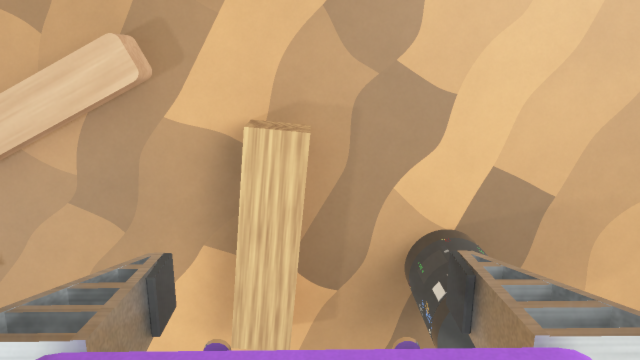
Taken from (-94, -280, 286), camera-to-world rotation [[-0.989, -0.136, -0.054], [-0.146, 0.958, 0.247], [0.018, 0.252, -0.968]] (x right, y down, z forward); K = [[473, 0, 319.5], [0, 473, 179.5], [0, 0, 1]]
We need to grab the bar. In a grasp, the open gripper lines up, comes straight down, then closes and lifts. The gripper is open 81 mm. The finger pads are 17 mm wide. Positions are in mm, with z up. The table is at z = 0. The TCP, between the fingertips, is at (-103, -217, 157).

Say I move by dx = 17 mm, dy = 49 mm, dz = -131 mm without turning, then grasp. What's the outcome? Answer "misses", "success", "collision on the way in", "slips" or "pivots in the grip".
success
